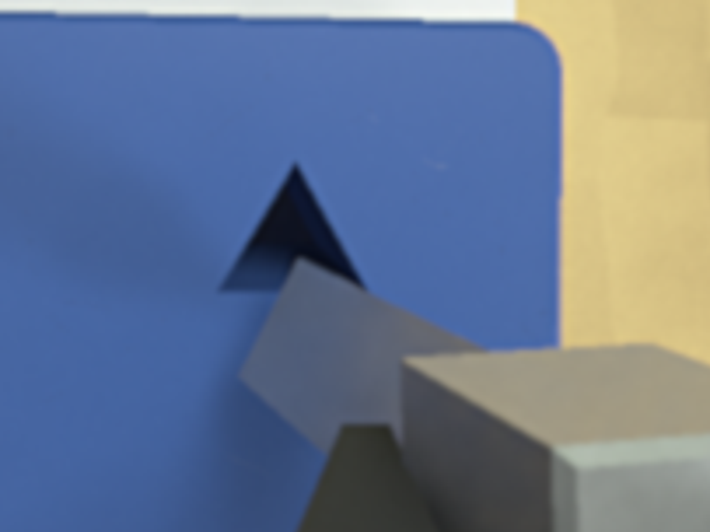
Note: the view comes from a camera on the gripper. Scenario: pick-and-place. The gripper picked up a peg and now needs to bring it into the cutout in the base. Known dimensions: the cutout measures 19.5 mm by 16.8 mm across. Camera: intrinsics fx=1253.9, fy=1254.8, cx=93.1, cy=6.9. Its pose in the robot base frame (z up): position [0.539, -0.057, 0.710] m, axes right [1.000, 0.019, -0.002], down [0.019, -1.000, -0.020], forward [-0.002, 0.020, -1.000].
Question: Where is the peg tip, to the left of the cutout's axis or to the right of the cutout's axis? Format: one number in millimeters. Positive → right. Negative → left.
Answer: -0.7
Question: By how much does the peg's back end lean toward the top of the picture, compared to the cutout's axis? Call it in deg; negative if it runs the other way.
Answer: 1
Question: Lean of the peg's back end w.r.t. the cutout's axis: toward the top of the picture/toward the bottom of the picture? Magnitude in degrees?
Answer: Up, 1°
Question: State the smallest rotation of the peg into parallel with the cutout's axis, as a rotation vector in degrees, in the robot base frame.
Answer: [1, -10, 0]
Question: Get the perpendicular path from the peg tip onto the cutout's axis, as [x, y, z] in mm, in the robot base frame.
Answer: [0.6, 8.8, 0.0]
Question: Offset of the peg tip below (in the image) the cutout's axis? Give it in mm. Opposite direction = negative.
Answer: 8.8
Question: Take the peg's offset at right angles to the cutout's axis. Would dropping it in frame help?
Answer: No
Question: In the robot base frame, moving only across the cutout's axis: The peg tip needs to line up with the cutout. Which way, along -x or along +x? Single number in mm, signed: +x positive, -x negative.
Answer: 0.6
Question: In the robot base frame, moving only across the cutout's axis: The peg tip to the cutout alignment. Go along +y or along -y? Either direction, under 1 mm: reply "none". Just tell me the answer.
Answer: +y
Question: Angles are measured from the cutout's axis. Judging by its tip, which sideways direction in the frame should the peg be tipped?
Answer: Right
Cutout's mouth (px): [294, 248]
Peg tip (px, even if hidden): [298, 332]
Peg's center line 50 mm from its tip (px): [503, 468]
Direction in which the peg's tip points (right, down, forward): [-0.17, 0.03, 0.98]
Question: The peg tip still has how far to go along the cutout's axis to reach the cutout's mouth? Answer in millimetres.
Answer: Can't tell exactly from nearly end-on: probably 0 to 11 mm. A side view would settle it.
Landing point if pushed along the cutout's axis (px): [288, 318]
